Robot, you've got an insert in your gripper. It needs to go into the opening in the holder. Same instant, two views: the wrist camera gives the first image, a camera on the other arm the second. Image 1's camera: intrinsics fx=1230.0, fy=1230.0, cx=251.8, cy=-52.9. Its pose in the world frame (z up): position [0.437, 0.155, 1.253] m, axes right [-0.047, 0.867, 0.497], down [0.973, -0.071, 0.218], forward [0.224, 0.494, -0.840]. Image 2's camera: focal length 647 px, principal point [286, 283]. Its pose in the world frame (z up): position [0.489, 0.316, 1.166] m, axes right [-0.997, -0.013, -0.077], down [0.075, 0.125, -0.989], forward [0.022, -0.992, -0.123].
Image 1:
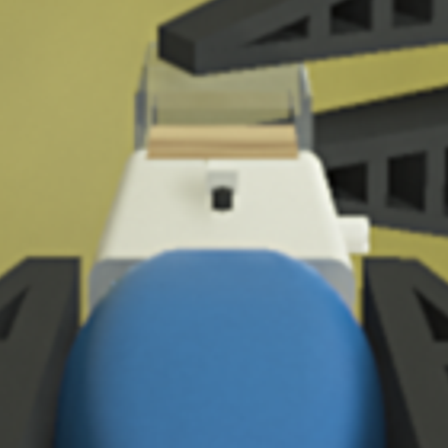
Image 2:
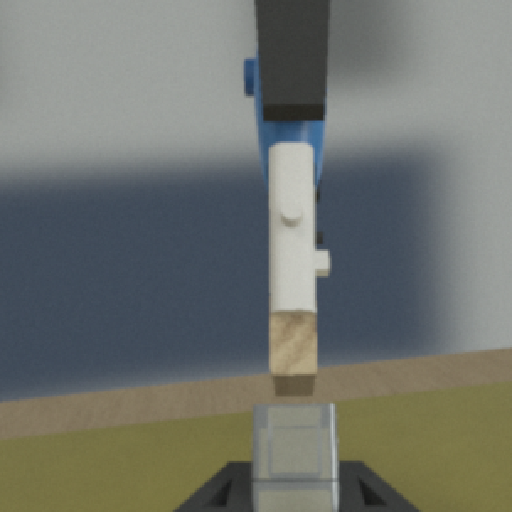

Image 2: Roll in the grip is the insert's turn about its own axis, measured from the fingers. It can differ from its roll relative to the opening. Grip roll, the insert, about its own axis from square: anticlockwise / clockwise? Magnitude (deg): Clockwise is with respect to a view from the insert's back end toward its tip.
0°
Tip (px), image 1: [222, 152]
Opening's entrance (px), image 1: [222, 138]
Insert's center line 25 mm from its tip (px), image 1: [221, 241]
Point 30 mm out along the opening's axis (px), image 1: [221, 242]
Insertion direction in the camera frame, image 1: [-0.02, -0.17, 0.98]
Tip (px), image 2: [294, 386]
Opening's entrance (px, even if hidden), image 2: [294, 417]
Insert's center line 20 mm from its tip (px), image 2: [292, 266]
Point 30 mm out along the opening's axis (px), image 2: [292, 238]
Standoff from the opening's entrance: 0.0048 m
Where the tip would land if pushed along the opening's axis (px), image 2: [294, 417]
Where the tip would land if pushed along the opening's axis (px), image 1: [222, 138]

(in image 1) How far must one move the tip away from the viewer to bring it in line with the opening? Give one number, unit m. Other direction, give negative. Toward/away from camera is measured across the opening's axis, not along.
0.0000
